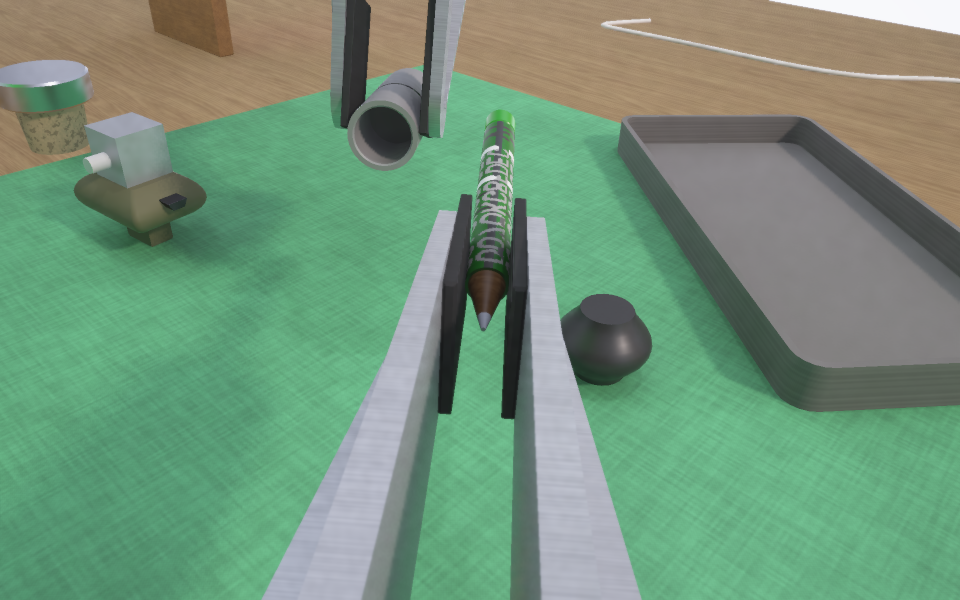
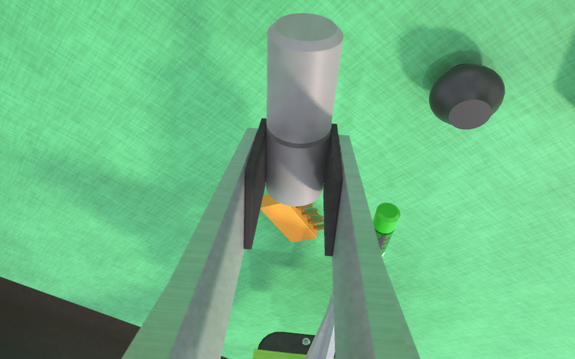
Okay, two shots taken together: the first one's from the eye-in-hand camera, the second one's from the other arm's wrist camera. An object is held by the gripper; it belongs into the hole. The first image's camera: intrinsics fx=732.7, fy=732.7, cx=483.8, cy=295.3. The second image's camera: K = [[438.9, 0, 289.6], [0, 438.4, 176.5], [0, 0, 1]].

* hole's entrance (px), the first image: (382, 136)
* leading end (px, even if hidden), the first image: (500, 122)
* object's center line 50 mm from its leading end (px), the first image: (492, 218)
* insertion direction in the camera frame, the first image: [0.04, -0.44, 0.90]
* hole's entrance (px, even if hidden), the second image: (294, 185)
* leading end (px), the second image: (388, 210)
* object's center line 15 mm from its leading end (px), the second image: (379, 234)
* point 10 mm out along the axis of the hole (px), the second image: (292, 206)
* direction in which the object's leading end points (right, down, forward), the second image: [0.03, -0.60, -0.80]
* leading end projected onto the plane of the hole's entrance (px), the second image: (389, 208)
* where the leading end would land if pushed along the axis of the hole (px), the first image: (500, 121)
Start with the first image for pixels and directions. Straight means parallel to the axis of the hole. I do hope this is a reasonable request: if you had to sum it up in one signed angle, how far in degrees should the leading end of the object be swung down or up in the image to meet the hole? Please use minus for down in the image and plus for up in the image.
-9°
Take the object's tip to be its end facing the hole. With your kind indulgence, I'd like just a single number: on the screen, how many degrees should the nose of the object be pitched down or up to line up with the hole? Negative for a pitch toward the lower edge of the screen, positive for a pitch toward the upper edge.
-9°
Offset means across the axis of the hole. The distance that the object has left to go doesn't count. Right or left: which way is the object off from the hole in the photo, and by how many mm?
Right, 30.4 mm
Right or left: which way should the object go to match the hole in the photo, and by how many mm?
Left, 30.4 mm
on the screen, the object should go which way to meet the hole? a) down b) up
a
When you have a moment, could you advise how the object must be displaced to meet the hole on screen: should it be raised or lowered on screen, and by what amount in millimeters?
Lowered, 4.1 mm
